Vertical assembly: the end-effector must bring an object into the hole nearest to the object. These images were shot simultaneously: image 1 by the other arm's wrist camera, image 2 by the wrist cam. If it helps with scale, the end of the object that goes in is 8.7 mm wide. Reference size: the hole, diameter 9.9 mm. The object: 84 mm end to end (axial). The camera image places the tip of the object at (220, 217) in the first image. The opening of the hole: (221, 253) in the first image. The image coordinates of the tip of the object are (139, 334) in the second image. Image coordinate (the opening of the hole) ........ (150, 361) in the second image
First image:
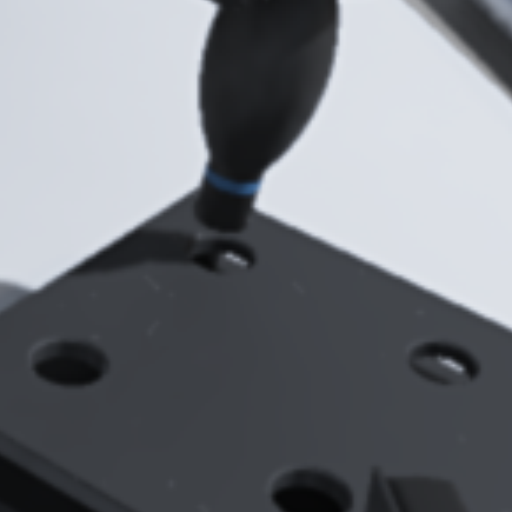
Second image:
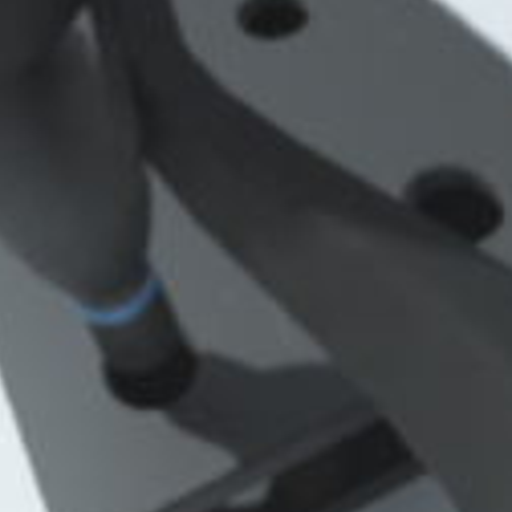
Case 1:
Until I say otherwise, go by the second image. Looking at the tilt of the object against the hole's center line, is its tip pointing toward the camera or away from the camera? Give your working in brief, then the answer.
Tip at (139, 334)
30 mm back along its center line: (25, 108)
If it were straight, that would be at (49, 118)
The difference has a component of 20.2 px away from the camera
At about 7.66 px/mm, that's 20.2 / 7.66 = 2.6 mm
Its top leans asin(2.6 / 30) = 5° that way, so its tip points toward the camera
Answer: Toward
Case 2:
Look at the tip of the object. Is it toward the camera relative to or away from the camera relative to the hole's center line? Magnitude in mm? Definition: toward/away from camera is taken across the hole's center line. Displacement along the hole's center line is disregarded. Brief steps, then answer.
The second image: tip at (139, 334), hole at (150, 361)
The first image: tip at (220, 217), hole at (221, 253)
Let g be the gap along the axis, d the offset away from the second image's camera, and s the offset to the right in the second image
s ≈ 0.1 mm
In the second image it looks 2.5 mm out along the axis: 0.6 g + 0.8 d = 2.5
In the first image it looks 5.1 mm out along the axis: 0.85 g - 0.27 d - 0.45 s = 5.1
Solving: g = 5.7 mm, d = -1.1 mm
Answer: Toward, 1.1 mm
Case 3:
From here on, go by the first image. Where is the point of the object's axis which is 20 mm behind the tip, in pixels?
(256, 98)
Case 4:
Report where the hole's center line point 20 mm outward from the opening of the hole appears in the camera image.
(242, 134)
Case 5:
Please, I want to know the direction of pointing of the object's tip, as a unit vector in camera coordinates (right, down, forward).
[-0.16, 0.83, 0.53]
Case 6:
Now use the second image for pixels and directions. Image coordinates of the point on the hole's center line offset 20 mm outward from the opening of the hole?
(94, 227)
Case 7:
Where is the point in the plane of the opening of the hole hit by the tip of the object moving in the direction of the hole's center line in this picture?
(155, 371)
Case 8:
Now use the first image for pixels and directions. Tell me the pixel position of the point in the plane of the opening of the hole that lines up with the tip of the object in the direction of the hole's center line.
(214, 250)
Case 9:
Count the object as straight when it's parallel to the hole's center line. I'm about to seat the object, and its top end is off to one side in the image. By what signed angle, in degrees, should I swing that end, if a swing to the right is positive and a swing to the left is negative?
-6°
